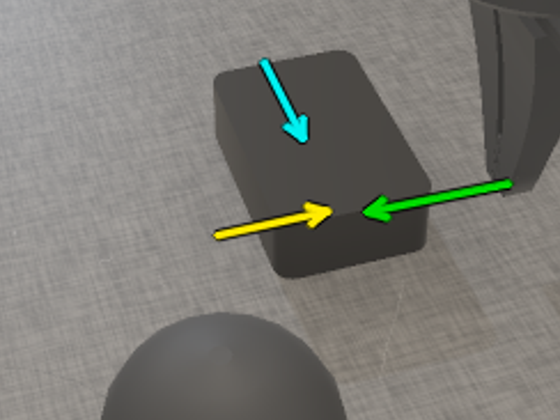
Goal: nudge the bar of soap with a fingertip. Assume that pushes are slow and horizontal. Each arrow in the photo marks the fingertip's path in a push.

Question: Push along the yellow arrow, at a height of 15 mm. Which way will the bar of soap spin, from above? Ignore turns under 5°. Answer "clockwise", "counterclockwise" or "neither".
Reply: counterclockwise
